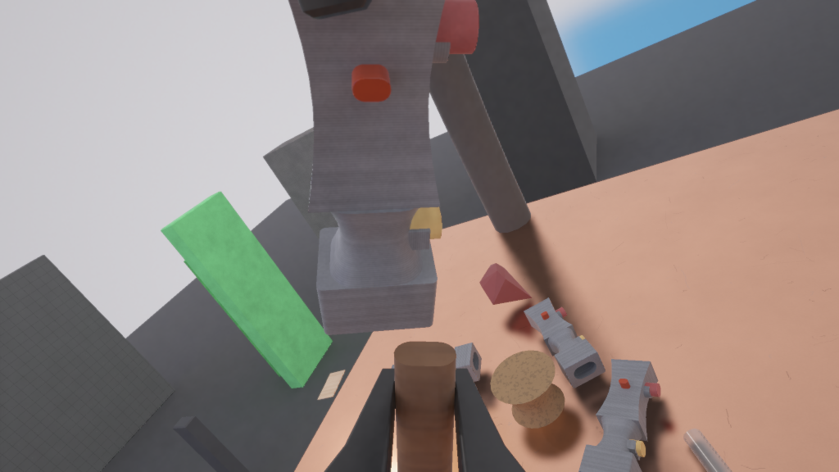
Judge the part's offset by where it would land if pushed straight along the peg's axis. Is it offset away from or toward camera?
Away
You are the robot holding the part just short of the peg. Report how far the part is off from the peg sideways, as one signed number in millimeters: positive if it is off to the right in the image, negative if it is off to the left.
-12.2 mm
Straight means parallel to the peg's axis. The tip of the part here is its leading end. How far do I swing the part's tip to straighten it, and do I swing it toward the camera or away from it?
20°, toward the camera
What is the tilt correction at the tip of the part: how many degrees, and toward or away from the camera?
20° toward the camera
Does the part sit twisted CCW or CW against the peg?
It sits twisted 10° CCW.
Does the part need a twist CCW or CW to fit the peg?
It needs a 10° twist CW.
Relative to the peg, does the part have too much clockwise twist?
No.
